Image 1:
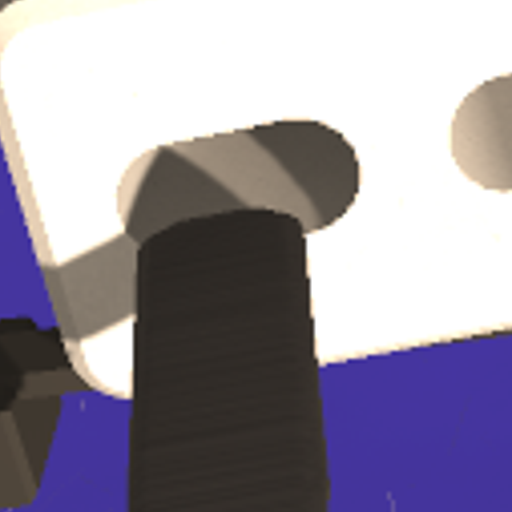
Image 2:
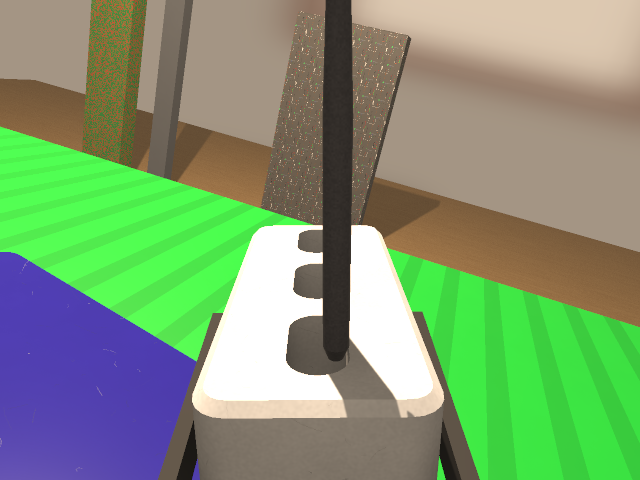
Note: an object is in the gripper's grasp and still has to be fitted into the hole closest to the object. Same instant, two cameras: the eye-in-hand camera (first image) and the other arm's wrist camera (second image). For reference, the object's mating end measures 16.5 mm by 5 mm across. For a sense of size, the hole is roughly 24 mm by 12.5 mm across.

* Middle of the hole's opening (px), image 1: (238, 189)
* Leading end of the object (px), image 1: (220, 226)
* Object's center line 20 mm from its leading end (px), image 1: (223, 332)
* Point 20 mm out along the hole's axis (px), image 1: (242, 292)
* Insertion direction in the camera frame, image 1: [-0.03, -0.57, 0.82]
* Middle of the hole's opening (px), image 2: (317, 342)
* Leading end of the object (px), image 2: (335, 348)
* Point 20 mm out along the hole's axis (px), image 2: (317, 251)
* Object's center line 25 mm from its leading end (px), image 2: (336, 229)
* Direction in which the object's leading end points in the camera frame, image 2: [0.00, 0.95, 0.33]
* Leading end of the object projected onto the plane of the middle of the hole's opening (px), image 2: (335, 348)
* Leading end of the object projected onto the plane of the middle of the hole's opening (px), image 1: (220, 226)
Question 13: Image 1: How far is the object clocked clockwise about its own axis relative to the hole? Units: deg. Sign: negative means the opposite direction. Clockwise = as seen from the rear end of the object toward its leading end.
1
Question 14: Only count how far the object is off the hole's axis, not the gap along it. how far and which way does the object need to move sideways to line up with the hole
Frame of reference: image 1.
1.9 mm right
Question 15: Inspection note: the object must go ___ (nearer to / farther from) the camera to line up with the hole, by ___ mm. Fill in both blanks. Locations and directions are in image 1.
Nearer to, 4.0 mm
